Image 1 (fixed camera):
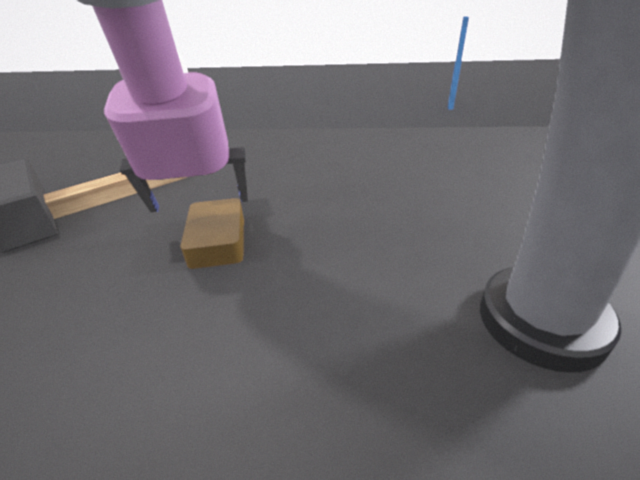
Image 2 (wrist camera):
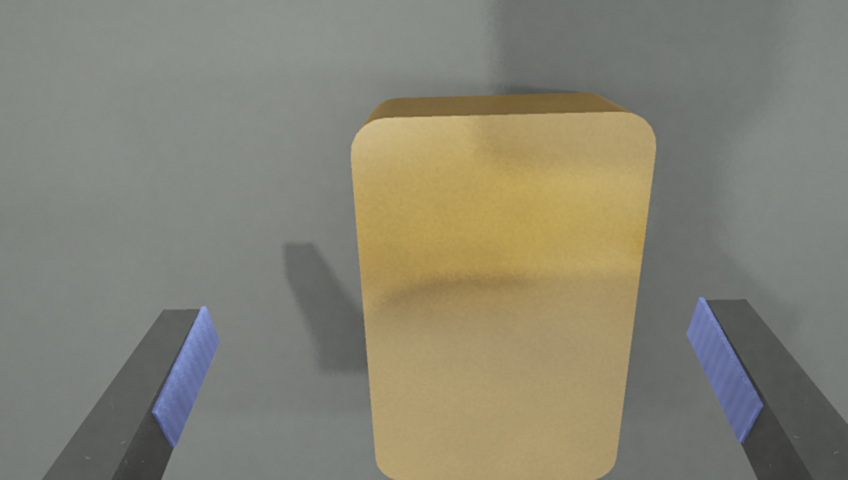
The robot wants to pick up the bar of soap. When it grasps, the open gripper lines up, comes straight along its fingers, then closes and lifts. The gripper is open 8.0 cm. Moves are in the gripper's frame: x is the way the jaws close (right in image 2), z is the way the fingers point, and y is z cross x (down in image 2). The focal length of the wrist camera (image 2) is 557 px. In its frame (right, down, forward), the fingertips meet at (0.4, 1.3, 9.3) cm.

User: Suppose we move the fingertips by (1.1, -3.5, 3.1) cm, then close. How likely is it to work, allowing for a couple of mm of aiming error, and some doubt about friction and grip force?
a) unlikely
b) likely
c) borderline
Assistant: a

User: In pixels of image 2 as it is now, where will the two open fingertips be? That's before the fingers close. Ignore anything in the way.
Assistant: (277, 52) and (744, 34)

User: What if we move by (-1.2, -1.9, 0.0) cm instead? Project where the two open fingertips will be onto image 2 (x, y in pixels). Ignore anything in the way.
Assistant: (99, 238) and (637, 225)

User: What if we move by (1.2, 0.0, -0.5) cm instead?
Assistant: (274, 344) and (779, 337)

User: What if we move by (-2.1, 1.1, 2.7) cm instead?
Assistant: (172, 274) and (534, 266)

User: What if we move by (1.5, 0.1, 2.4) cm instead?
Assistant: (323, 242) and (721, 233)
